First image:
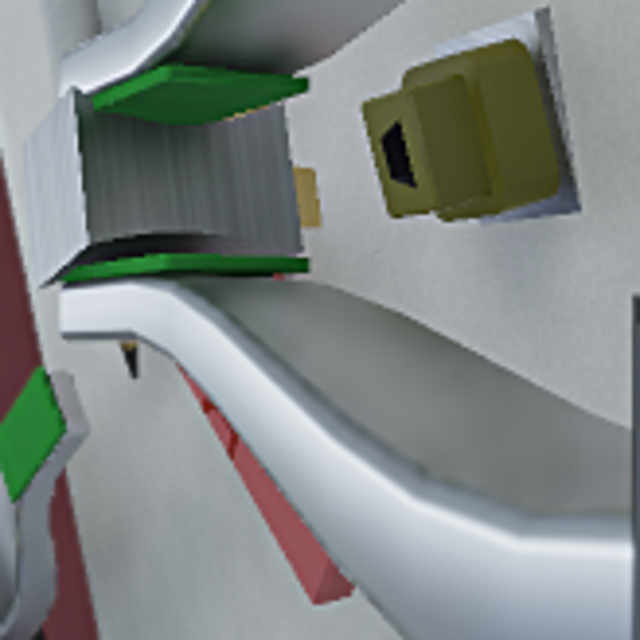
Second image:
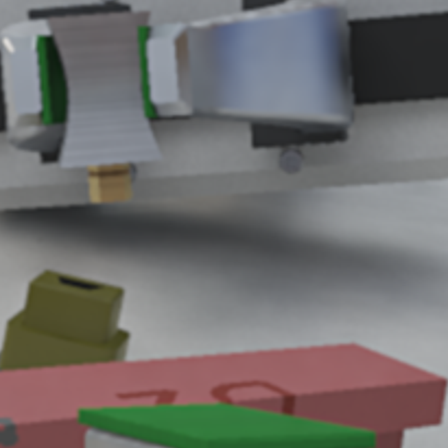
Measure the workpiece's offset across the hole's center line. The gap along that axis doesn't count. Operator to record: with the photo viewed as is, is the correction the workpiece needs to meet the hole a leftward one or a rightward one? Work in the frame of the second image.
Leftward
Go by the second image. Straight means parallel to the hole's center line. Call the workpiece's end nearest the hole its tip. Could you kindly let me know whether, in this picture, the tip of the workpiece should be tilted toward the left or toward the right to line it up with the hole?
The tip should be tilted toward the left.
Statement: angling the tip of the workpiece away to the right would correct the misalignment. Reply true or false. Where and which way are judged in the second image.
false
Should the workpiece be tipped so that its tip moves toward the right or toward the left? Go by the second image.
Its tip should move toward the left.
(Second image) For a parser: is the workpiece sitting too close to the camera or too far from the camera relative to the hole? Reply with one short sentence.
It is too far from the camera.
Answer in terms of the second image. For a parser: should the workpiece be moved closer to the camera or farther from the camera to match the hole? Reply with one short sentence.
It should be moved closer to the camera.
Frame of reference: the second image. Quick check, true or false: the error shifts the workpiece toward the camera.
False
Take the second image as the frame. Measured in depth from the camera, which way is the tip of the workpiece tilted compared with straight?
Toward the camera
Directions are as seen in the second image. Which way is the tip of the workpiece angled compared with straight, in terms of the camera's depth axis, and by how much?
Toward the camera, 7°
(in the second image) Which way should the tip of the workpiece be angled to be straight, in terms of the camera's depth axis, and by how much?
Away from the camera, 7°
